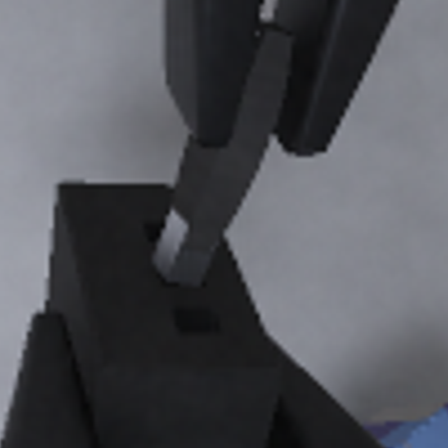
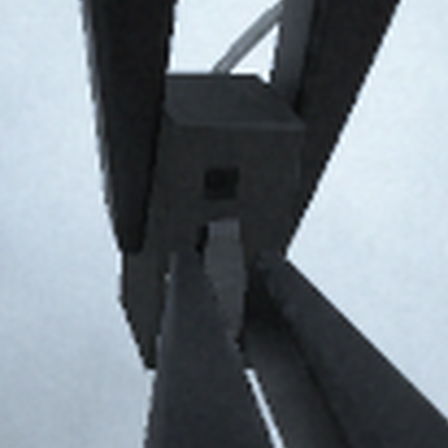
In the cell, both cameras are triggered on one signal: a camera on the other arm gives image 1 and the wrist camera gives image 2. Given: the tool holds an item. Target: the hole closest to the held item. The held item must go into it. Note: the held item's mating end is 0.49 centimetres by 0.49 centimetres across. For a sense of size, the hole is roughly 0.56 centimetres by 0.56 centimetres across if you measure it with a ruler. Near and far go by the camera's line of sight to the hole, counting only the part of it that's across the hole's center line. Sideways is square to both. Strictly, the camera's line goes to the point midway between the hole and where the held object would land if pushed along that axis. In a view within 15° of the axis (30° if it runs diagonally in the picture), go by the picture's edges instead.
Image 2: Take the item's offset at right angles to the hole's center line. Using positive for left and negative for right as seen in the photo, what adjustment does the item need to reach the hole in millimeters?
+2.3 mm
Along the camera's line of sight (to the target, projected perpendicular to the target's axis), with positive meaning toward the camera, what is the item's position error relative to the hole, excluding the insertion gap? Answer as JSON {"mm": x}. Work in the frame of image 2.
{"mm": 1.2}
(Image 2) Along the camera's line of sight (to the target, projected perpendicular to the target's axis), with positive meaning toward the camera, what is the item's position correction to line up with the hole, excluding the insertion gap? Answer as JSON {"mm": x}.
{"mm": -1.2}
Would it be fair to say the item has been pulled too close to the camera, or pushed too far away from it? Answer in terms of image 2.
pulled
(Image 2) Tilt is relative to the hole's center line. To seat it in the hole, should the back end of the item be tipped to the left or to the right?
right
